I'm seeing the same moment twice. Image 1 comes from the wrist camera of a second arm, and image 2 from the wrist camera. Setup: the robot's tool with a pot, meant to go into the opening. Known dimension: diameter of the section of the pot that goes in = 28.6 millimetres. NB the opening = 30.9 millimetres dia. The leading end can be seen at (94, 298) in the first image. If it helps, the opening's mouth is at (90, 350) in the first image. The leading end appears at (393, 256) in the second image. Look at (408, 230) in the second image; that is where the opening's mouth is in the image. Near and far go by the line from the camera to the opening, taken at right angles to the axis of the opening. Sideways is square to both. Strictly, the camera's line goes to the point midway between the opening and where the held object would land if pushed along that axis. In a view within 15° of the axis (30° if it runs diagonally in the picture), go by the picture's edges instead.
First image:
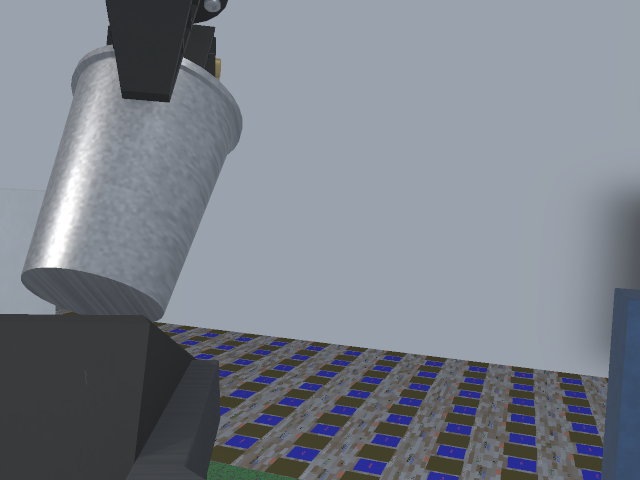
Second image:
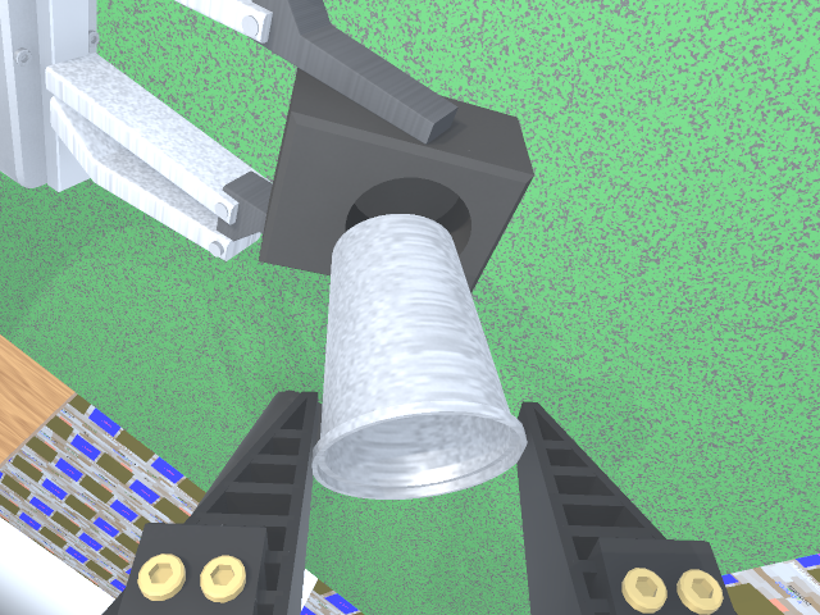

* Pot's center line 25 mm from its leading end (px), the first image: (129, 195)
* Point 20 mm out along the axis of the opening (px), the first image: (104, 258)
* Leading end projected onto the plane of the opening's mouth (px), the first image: (86, 347)
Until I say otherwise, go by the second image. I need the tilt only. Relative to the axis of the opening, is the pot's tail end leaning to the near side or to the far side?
Far side
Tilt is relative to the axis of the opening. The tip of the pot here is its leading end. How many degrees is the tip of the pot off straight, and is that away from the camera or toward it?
10°, toward the camera
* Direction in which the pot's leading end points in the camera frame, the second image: [-0.11, -0.81, 0.57]
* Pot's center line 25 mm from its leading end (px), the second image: (405, 347)
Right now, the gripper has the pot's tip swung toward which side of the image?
Left
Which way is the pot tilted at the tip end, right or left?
Left
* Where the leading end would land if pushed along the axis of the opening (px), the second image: (392, 229)
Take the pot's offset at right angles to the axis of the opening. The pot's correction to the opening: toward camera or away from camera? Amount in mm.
Away from camera, 1 mm.
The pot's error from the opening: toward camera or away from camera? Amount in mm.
Toward camera, 1 mm.
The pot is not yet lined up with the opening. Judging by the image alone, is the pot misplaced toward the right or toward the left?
Toward the left
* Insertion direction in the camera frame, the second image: [-0.04, -0.71, 0.70]
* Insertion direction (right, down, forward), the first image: [-0.01, 0.93, -0.35]
